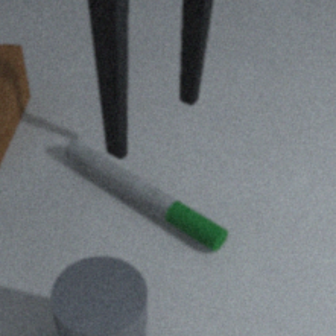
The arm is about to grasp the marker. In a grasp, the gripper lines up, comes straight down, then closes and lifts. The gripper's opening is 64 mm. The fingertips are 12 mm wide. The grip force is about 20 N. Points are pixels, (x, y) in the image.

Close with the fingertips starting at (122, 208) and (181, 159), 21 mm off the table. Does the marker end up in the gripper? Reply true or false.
false
